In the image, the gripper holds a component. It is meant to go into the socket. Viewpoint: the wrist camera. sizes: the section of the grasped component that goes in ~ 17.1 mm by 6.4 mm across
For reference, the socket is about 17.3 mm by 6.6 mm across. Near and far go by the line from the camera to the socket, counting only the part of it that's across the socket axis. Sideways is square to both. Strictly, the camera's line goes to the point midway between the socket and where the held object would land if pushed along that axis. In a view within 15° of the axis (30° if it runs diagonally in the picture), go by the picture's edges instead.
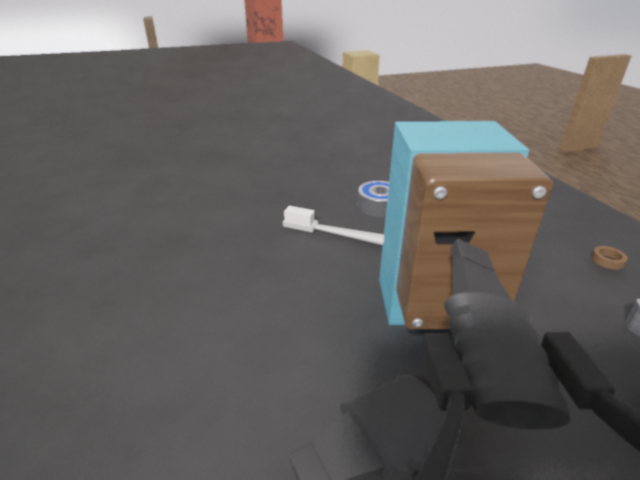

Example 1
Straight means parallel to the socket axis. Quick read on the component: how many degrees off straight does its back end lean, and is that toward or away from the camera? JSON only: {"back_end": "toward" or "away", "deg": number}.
{"back_end": "away", "deg": 12}

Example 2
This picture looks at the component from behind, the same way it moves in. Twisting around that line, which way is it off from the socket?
Clockwise.

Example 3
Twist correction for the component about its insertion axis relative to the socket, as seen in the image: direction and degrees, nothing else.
counterclockwise 30°

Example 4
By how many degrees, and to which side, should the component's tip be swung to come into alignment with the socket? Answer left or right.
8 degrees, left

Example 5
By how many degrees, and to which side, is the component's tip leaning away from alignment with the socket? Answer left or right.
8 degrees, right

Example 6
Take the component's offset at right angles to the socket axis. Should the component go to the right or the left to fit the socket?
It should go to the left.
